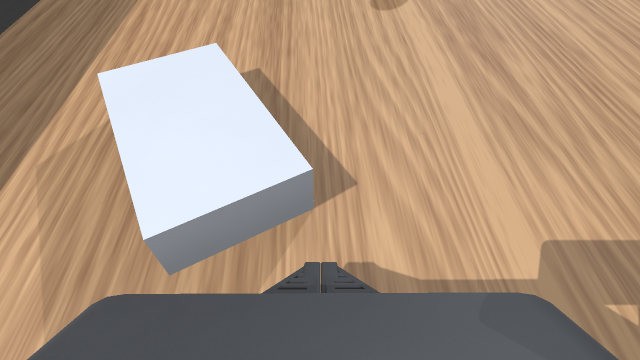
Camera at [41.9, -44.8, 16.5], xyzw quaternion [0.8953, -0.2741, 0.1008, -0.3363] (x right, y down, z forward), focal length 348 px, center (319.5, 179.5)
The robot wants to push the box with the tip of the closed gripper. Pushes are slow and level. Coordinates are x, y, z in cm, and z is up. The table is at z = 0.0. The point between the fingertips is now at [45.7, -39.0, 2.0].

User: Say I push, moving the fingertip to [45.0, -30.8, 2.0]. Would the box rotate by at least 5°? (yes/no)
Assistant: no

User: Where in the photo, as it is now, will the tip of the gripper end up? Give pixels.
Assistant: [229, 170]
